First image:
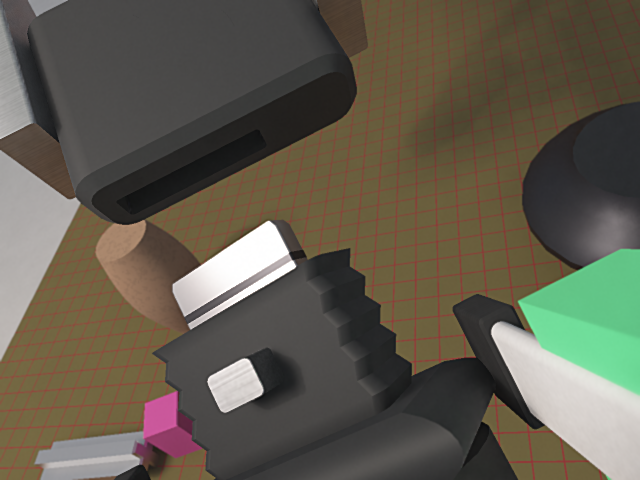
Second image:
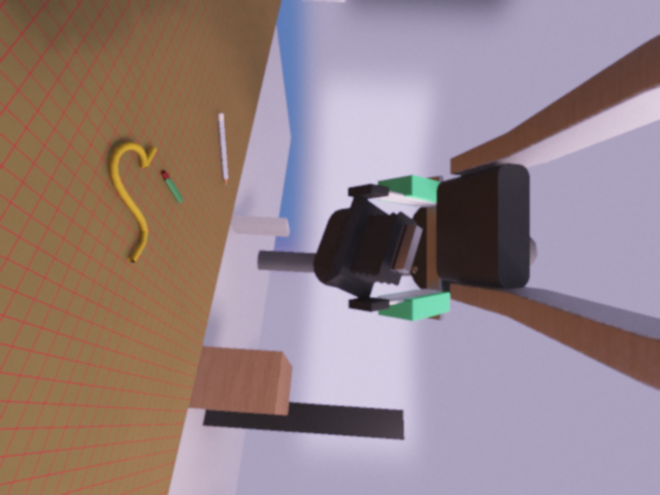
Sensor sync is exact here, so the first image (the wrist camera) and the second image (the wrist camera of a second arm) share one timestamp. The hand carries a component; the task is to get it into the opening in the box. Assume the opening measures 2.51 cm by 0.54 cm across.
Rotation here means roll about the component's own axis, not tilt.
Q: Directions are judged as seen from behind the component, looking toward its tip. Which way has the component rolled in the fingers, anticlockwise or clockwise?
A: Anticlockwise
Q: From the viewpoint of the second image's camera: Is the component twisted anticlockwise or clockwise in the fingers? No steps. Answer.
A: Clockwise
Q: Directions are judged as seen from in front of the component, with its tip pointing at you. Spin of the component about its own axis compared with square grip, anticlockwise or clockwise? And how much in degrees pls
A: 23° clockwise
